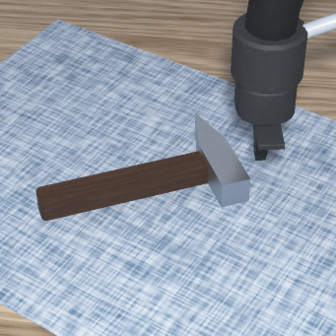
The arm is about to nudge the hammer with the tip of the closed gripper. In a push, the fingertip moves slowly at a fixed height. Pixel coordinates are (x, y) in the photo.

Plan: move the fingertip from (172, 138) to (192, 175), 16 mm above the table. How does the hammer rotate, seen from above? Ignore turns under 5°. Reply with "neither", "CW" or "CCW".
CCW
